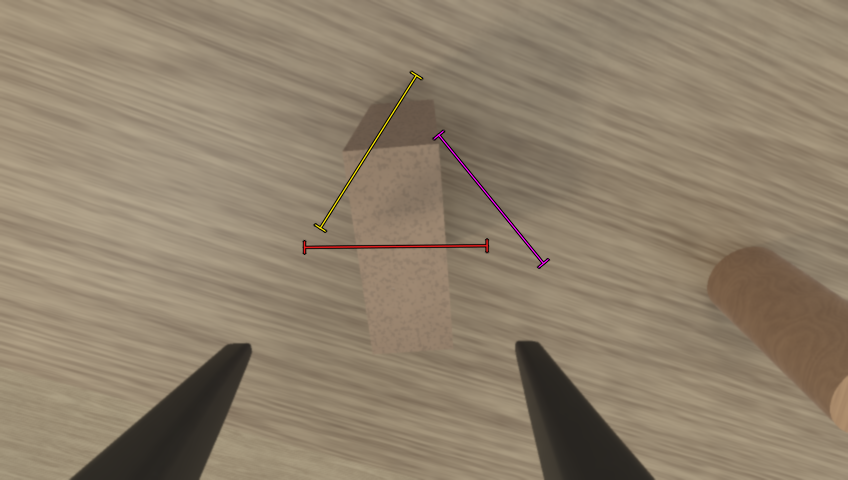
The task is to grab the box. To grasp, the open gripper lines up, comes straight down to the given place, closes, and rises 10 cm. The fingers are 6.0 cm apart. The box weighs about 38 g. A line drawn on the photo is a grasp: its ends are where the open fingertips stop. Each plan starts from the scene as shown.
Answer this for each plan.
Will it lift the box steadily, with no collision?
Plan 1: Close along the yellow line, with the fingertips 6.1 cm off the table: No.
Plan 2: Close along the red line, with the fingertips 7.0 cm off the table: Yes.
